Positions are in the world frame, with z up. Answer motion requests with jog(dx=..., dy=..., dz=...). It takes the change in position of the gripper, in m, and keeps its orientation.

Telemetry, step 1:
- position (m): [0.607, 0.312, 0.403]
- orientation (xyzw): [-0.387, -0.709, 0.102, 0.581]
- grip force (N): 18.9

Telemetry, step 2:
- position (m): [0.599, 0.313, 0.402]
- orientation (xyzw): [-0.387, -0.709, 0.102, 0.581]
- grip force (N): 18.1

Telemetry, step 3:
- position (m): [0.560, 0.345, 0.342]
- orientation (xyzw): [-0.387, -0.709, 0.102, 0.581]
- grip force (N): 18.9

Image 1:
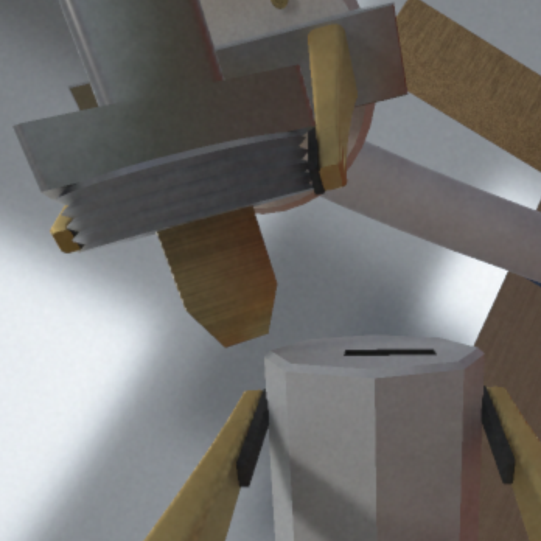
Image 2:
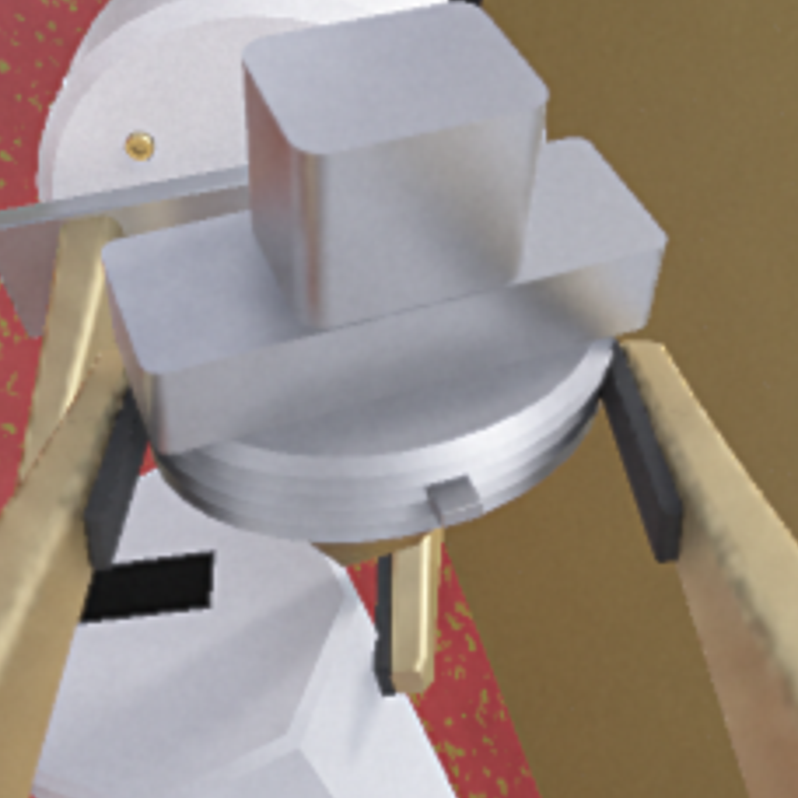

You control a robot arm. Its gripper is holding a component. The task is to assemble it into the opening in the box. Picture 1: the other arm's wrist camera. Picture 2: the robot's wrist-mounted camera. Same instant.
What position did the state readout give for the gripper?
[0.560, 0.345, 0.342]
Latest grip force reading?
18.9 N
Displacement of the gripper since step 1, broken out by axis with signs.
[-0.047, 0.033, -0.061]
